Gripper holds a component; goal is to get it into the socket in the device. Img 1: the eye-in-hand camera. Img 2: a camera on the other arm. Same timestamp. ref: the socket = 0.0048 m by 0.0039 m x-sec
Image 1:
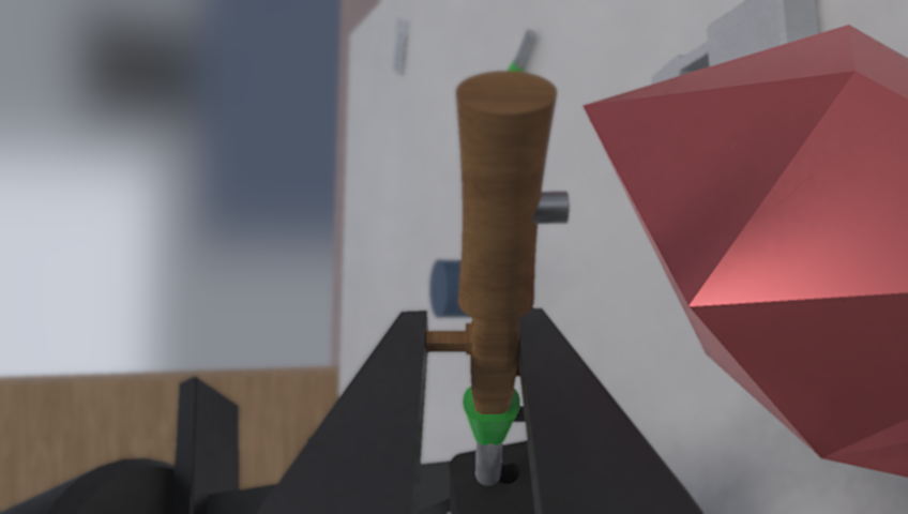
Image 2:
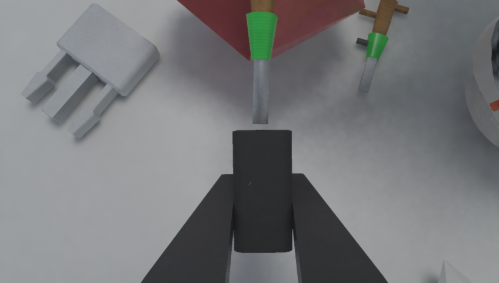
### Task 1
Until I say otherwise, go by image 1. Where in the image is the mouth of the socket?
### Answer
(506, 471)
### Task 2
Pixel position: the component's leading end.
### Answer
(488, 474)
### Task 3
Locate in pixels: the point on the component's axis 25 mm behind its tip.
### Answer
(491, 402)
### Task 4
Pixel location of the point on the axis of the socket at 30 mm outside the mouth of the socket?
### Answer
(514, 376)
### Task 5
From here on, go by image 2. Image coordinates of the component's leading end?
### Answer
(259, 123)
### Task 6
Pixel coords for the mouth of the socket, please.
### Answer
(256, 130)
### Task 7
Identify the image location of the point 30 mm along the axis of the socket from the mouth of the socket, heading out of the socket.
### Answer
(255, 7)
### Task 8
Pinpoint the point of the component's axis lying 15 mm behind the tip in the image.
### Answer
(260, 60)
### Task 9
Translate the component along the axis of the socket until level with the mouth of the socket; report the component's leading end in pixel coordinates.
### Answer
(259, 130)
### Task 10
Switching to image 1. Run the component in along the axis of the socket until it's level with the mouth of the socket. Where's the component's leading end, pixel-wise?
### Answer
(487, 478)
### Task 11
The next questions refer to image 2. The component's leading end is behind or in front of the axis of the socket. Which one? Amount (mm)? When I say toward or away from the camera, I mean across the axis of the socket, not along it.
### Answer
4 mm in front
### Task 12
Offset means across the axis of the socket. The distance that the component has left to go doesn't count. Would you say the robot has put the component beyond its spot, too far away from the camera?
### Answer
No
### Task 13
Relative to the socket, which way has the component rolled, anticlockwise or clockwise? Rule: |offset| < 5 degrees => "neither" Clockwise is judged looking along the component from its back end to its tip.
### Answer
clockwise
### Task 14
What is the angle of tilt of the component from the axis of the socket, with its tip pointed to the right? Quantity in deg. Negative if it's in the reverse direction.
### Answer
-2
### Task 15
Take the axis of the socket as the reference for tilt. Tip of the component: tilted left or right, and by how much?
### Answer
Left by 2°
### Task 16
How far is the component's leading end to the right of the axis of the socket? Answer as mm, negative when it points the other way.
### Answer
1
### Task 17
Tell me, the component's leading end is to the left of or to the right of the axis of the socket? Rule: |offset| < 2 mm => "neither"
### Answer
neither
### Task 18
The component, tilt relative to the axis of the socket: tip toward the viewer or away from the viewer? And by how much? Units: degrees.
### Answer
1 degree away
